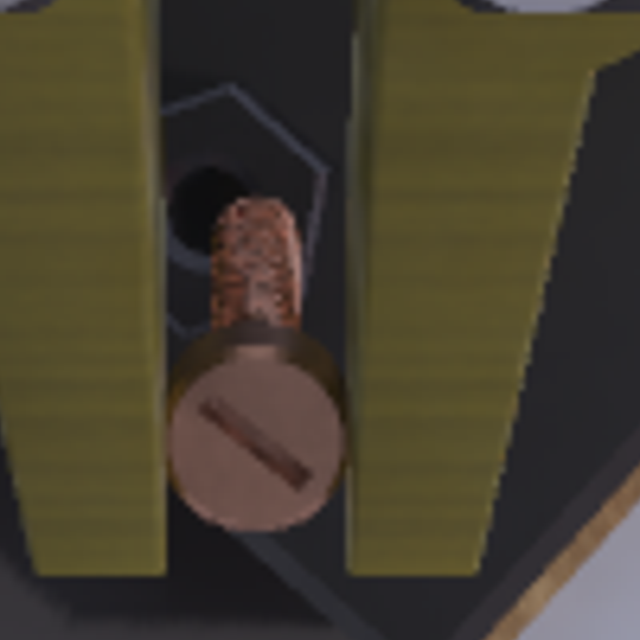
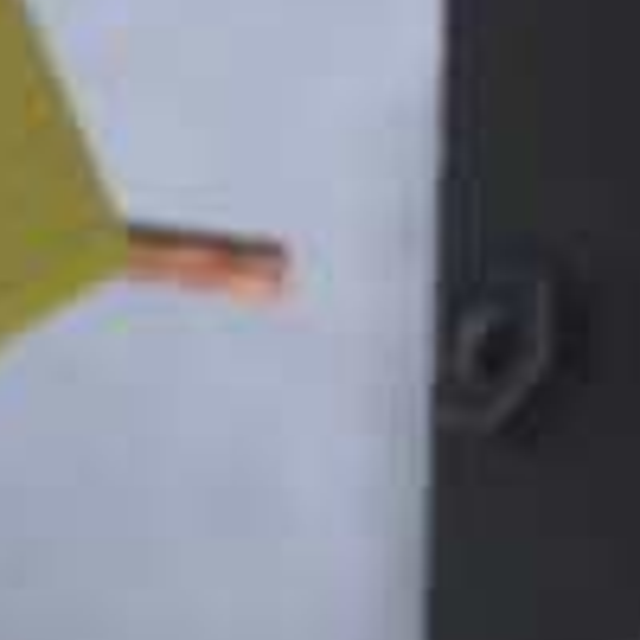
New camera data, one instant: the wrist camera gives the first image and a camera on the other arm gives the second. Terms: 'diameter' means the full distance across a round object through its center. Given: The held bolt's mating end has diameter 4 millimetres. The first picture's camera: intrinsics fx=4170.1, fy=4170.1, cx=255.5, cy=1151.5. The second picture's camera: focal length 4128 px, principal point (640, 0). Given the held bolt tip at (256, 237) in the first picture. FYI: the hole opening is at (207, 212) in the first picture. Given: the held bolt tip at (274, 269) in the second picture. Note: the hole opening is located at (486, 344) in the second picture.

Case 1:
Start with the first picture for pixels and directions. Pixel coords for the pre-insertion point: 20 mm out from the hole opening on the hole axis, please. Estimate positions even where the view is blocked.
(148, 234)

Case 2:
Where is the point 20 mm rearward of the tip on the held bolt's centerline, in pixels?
(256, 363)

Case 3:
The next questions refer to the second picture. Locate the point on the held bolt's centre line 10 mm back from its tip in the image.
(150, 252)

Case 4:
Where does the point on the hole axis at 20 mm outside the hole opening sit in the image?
(269, 246)

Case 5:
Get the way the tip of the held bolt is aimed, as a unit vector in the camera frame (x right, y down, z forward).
[0.74, 0.15, 0.66]

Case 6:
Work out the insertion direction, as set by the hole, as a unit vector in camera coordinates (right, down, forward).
[0.71, 0.38, 0.60]

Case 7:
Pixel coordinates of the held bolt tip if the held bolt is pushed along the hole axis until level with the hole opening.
(520, 379)

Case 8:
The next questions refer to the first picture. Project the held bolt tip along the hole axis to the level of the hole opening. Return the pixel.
(311, 212)

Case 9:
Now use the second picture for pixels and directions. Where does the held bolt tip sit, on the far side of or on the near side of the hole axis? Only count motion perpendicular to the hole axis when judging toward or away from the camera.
Near side

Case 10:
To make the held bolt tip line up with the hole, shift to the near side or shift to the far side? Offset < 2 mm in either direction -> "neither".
Far side

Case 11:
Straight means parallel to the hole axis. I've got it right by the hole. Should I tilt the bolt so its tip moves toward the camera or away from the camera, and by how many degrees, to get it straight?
Tip toward the camera, 4°

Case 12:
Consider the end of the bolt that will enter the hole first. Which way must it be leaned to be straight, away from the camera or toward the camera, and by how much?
Toward the camera, 4°

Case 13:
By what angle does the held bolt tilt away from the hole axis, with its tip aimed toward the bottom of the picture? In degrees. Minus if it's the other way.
-13

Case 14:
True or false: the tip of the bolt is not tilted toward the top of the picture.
False

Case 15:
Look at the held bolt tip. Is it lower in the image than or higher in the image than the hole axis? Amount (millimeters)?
Lower, 1.2 mm

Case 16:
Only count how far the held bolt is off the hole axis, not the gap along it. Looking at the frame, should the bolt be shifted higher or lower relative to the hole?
Higher

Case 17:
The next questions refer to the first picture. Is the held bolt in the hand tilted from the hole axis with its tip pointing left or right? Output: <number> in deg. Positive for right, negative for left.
-7
